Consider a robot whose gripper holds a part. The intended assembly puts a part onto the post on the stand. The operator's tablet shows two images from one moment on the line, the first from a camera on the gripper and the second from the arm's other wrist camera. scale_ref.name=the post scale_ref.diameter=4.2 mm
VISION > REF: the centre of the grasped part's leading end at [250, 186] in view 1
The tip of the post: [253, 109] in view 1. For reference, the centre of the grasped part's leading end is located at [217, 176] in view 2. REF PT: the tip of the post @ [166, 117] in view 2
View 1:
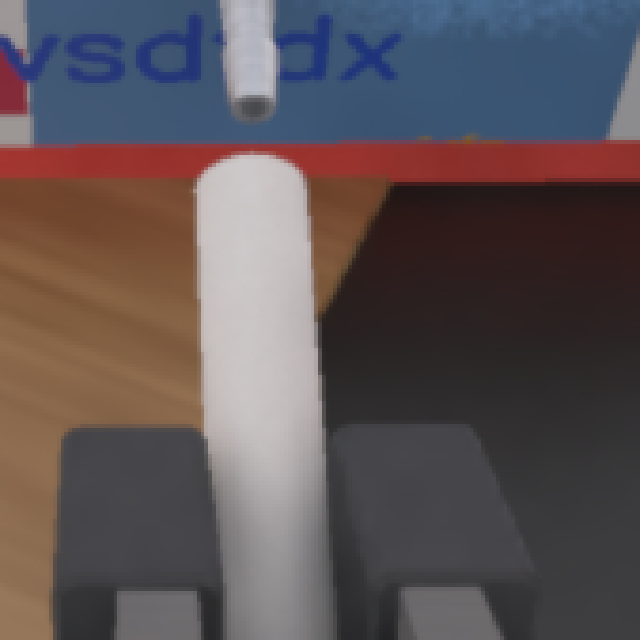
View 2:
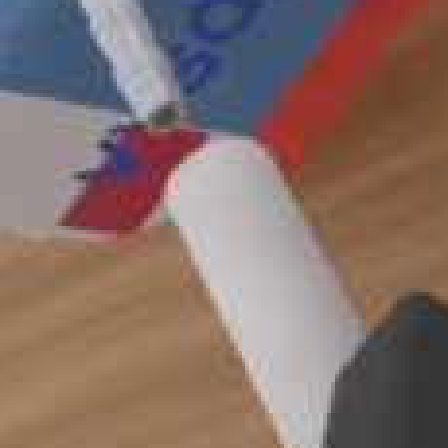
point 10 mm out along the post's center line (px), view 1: [259, 218]
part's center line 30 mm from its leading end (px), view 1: [270, 551]
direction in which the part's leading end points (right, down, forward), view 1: [-0.02, -0.85, 0.52]
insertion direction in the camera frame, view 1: [-0.02, -0.85, 0.52]
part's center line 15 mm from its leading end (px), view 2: [298, 335]
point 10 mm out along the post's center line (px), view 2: [216, 217]
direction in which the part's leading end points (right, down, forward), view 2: [-0.45, -0.67, 0.59]
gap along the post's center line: 5.2 mm
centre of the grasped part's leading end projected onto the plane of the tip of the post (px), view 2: [191, 125]
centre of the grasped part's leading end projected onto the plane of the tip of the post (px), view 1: [247, 131]
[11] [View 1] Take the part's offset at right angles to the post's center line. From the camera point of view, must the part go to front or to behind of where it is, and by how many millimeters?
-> To front, 2.4 mm
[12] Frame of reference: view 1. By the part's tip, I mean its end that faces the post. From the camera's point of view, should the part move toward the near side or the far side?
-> Toward the near side.
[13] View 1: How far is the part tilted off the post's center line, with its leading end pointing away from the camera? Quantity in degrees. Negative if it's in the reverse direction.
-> 0
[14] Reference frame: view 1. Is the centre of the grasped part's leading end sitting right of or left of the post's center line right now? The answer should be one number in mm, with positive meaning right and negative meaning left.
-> -0.5
